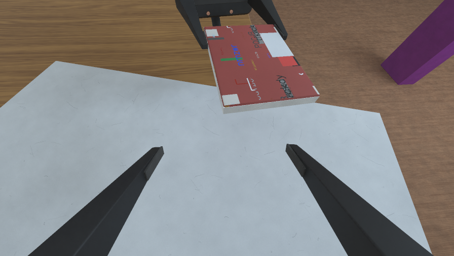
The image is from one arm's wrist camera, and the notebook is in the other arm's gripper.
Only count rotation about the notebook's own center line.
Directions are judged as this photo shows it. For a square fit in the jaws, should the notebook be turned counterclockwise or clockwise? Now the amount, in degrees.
2 degrees counterclockwise
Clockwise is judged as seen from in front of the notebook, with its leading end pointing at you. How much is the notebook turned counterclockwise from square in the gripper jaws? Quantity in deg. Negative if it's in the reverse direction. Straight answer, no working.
-2
